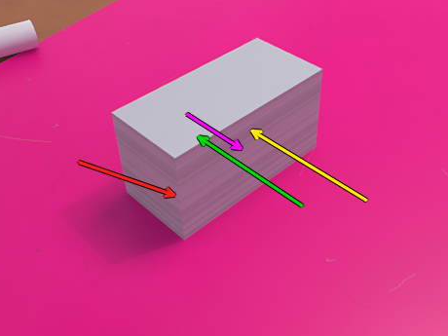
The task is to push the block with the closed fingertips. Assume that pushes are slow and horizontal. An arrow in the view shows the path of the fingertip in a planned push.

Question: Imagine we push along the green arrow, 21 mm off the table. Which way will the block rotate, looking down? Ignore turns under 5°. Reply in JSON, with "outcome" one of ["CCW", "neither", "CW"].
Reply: {"outcome": "CW"}
